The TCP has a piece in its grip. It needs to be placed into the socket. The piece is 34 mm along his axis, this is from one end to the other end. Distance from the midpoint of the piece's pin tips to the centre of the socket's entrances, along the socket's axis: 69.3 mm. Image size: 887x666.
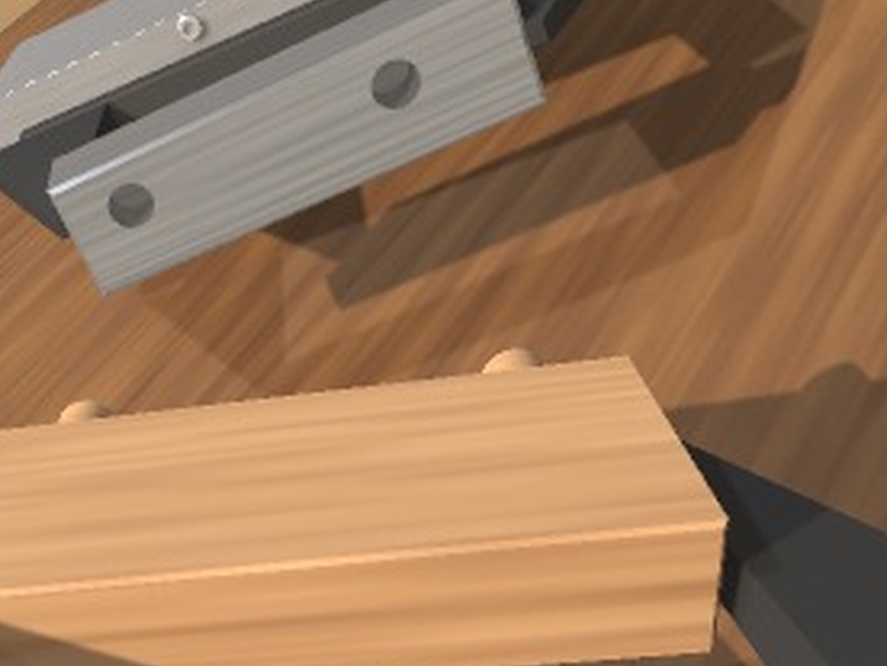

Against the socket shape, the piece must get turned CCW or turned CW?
CCW
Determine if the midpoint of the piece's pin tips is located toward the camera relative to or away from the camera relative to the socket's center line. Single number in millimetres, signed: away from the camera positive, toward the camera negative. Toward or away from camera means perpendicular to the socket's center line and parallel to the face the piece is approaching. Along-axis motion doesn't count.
+4.0
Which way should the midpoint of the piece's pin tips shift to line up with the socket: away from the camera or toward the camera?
toward
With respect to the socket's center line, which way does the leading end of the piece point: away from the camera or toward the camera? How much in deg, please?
0.6° toward
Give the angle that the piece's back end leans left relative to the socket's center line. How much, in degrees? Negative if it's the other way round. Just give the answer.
+3.6
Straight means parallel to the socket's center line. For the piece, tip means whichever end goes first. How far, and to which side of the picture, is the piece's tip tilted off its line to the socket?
3.6° to the right
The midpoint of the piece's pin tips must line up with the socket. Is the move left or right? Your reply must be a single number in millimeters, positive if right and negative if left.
+3.8
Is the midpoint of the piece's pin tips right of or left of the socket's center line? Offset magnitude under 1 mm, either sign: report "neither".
left
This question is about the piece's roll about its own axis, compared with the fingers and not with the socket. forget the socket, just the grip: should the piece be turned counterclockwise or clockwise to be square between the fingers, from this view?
clockwise
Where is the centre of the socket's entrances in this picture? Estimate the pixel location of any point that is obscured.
(259, 147)
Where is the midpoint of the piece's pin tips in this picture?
(294, 399)
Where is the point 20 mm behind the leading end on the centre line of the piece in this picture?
(307, 516)
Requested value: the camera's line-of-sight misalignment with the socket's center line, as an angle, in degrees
18.2
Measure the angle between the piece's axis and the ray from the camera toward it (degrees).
31.2
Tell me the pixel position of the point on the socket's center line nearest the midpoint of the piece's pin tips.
(322, 356)
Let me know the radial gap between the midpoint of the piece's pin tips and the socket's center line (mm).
5.5
